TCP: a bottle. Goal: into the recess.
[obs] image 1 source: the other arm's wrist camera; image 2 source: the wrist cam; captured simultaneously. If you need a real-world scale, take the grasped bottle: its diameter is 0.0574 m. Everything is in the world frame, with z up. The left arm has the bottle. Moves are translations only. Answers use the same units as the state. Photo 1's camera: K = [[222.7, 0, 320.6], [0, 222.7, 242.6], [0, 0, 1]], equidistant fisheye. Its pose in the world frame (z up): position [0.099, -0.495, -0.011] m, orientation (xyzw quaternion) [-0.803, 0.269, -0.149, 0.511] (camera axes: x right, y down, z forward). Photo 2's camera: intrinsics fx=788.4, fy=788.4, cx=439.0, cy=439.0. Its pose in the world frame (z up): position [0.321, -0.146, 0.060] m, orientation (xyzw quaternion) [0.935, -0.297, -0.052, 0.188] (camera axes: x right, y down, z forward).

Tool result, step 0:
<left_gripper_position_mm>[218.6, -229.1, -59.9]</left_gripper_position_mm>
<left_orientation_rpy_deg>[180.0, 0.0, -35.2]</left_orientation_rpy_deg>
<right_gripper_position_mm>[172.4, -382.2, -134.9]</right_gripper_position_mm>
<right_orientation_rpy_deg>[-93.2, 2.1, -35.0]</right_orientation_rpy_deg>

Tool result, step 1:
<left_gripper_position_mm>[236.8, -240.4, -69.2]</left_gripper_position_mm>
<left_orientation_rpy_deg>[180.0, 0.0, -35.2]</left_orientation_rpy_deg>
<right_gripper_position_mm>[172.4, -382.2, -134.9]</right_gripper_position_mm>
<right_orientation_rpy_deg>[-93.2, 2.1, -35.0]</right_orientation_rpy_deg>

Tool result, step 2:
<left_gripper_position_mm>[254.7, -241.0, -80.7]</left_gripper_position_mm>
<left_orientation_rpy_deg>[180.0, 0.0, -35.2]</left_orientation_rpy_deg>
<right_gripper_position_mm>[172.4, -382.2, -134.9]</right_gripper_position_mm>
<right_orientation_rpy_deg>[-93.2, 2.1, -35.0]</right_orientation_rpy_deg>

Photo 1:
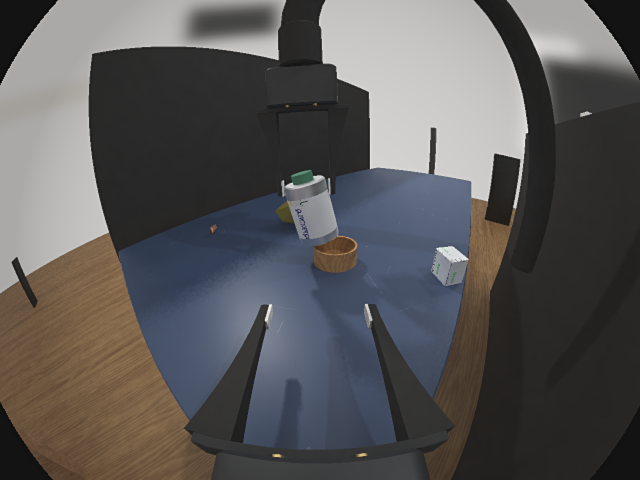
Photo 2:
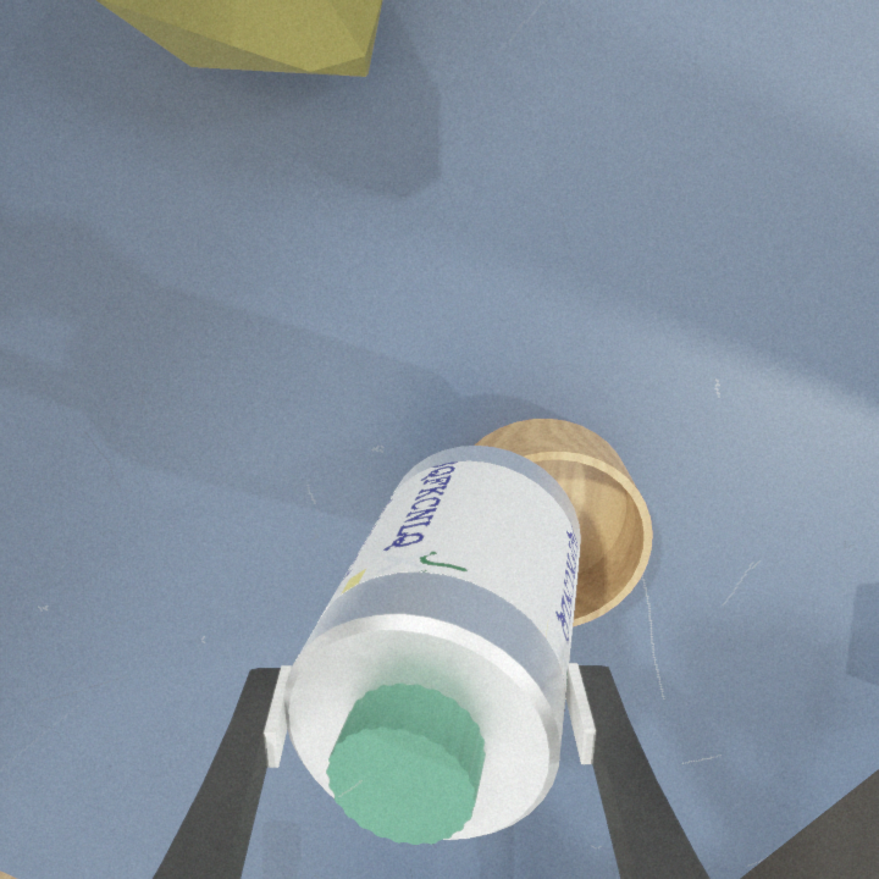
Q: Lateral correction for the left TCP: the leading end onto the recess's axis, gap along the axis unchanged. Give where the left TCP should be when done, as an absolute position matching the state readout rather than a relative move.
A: [266.9, -261.4, -80.7]

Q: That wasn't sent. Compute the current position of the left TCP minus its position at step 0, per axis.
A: [36.1, -11.9, -20.8]

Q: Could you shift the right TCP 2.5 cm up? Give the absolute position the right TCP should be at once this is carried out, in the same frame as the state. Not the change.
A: [172.4, -382.2, -109.9]
